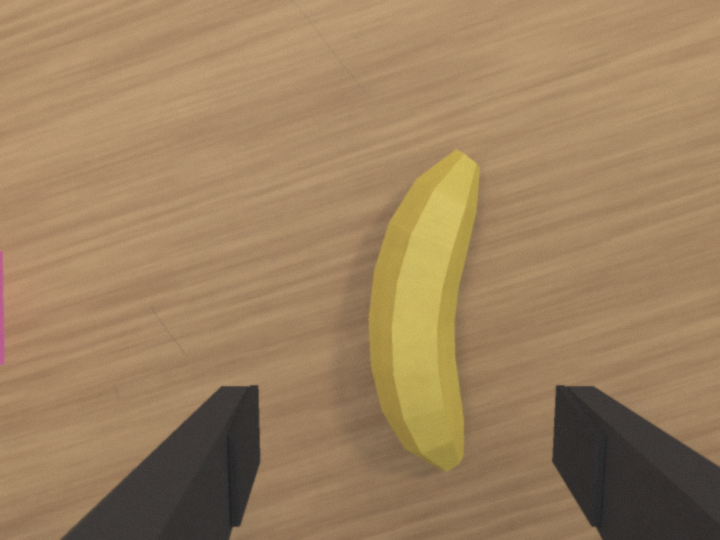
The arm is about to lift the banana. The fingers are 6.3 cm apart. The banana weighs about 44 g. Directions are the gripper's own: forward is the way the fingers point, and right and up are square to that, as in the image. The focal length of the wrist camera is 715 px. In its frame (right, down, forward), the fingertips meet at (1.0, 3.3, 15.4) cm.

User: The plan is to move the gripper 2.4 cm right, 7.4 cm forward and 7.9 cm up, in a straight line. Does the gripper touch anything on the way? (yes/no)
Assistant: no
